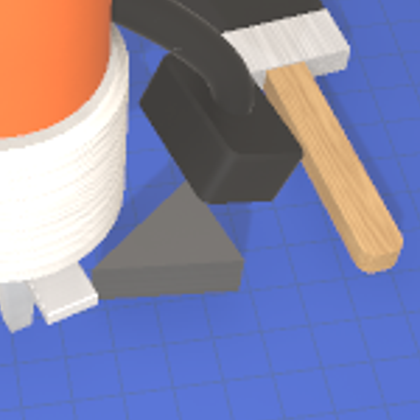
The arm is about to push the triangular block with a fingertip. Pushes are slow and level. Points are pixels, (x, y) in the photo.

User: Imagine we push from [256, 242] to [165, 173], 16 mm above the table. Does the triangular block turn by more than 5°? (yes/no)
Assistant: yes
